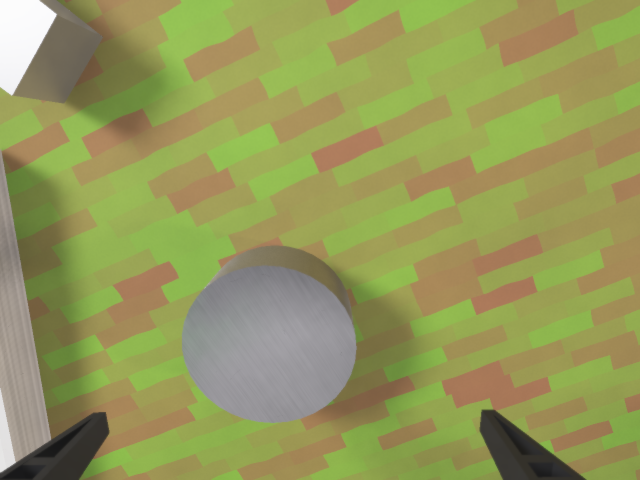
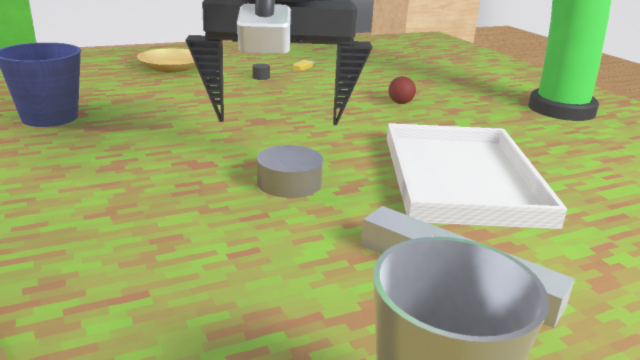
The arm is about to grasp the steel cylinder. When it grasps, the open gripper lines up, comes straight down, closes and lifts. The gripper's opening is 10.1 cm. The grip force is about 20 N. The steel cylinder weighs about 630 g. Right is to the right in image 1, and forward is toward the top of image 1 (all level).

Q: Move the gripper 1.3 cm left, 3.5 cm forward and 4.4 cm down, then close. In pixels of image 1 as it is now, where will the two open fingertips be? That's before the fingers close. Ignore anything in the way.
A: (126, 254) and (405, 250)

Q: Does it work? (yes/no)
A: no
